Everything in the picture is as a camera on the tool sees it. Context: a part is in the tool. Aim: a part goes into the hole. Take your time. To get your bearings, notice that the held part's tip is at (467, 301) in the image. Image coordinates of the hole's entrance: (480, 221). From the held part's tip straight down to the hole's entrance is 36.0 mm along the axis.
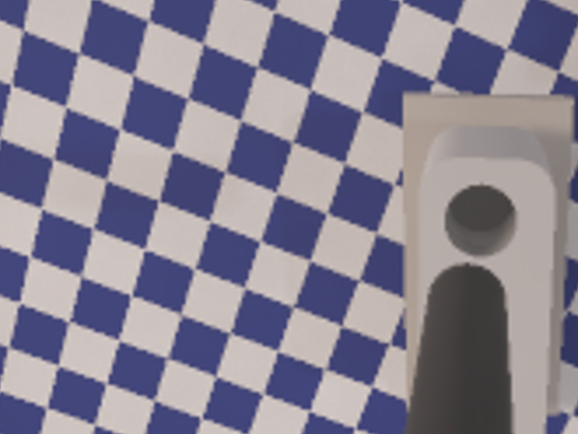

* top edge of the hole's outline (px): (480, 184)
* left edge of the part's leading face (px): (427, 301)
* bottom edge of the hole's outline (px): (480, 257)
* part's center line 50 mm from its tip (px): (460, 412)
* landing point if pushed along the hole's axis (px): (469, 250)
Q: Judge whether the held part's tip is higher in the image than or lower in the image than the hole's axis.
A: lower
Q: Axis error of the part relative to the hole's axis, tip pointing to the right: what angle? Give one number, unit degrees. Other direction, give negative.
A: 0
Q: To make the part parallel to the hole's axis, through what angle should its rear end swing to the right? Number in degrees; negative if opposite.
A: 0
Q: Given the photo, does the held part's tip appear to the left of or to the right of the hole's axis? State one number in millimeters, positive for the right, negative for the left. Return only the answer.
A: -2
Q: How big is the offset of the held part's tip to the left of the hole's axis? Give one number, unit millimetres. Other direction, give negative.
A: +2
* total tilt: 0°
